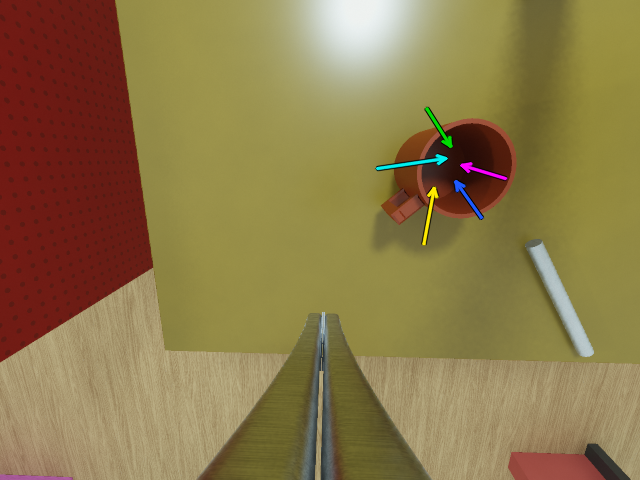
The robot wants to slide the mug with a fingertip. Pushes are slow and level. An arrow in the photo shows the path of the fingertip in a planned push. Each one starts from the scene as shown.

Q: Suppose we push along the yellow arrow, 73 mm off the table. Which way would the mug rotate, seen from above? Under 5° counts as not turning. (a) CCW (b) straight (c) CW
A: c

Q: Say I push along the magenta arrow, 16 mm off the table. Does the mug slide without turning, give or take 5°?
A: No.

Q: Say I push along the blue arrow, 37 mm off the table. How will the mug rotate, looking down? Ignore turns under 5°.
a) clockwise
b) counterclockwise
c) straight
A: b
